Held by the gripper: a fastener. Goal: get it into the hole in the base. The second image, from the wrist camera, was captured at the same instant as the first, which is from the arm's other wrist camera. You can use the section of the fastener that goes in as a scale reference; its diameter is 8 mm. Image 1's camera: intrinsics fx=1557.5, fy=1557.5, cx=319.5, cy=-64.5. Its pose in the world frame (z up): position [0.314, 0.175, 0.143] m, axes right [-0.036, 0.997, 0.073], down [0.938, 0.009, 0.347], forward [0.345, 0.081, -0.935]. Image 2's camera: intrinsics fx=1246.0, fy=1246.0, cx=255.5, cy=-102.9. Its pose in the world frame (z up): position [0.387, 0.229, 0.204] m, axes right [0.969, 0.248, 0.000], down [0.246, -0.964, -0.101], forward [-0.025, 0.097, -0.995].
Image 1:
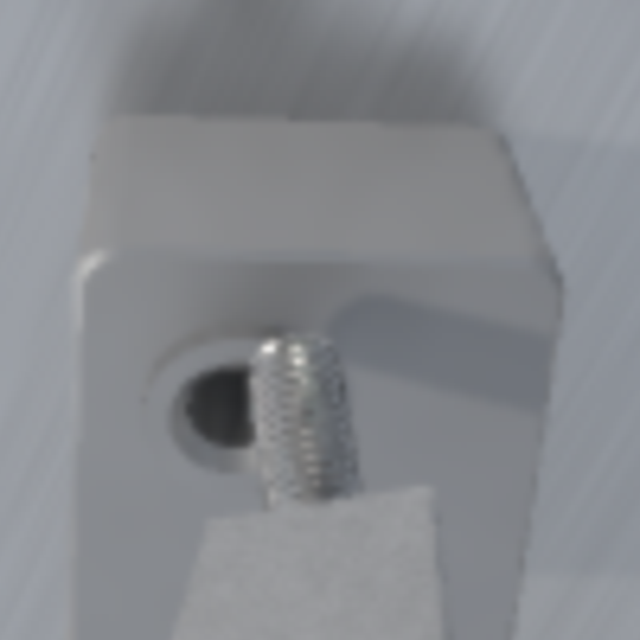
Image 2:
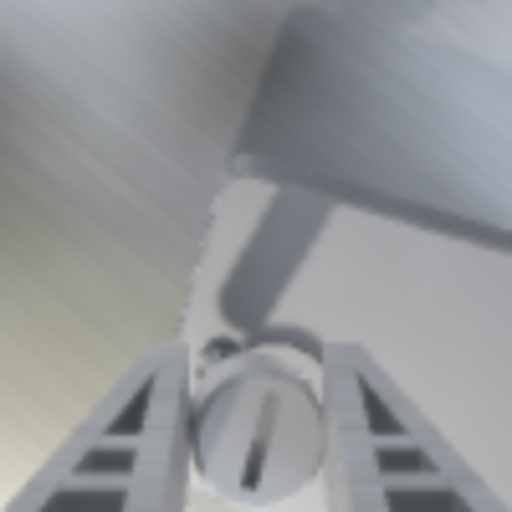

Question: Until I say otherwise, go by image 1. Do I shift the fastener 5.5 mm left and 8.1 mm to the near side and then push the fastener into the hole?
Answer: No. That move goes the wrong way. Swing the fastener's back end 9 degrees to the near side, pivoting on its tip. Shift the fastener 5.5 mm left and 8.1 mm to the far side. Then slide it straight in.
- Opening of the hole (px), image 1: (236, 418)
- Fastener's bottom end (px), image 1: (296, 367)
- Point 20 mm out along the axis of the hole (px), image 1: (242, 584)
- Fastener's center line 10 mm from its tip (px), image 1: (307, 459)
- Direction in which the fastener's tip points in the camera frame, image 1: [-0.10, -0.49, 0.86]
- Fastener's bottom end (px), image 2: (222, 364)
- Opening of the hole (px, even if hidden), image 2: (274, 407)
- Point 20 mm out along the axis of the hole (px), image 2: (277, 458)
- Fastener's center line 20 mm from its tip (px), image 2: (246, 411)
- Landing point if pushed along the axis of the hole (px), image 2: (223, 356)
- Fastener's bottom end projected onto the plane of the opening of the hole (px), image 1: (293, 337)
